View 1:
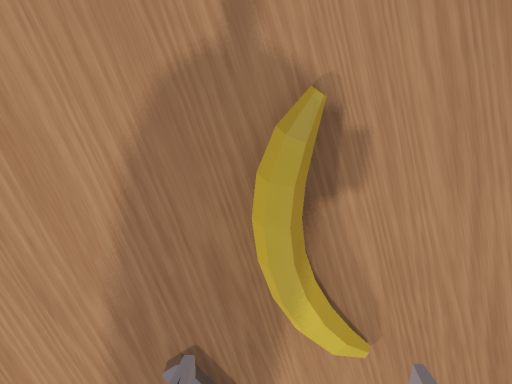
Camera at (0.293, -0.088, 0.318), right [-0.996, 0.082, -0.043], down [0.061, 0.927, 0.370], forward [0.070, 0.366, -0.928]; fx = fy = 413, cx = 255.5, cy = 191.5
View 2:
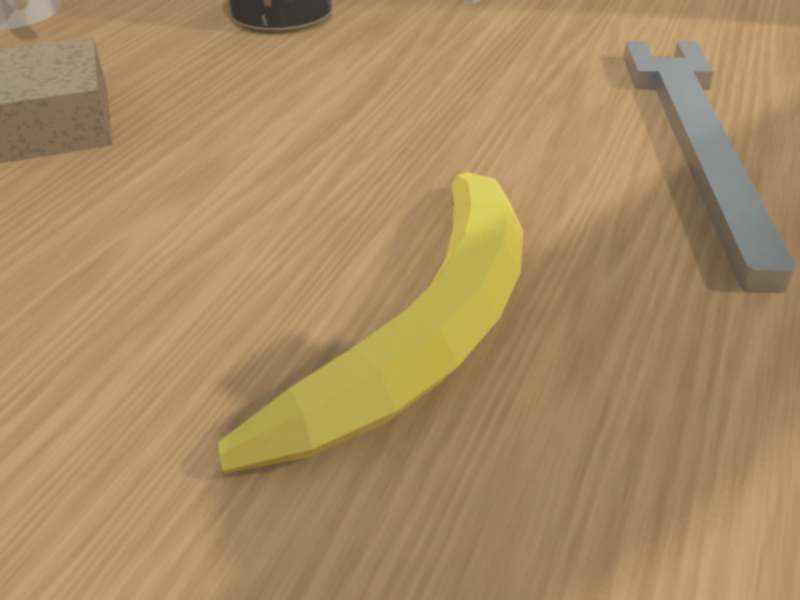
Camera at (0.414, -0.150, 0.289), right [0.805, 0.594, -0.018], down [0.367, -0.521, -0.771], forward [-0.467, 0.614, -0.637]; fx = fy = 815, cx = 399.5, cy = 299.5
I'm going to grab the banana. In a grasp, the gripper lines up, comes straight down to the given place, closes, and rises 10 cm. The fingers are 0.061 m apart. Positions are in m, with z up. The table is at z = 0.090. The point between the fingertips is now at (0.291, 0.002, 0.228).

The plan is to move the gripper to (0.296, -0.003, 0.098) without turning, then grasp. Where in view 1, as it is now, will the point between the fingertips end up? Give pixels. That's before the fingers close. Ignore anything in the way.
(279, 187)

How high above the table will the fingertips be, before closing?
0.008 m

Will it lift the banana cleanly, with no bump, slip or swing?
Yes

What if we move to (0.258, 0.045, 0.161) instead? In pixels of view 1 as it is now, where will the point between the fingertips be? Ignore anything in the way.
(369, 326)

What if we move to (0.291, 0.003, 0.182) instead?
(294, 280)

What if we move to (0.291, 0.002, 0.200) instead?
(297, 308)
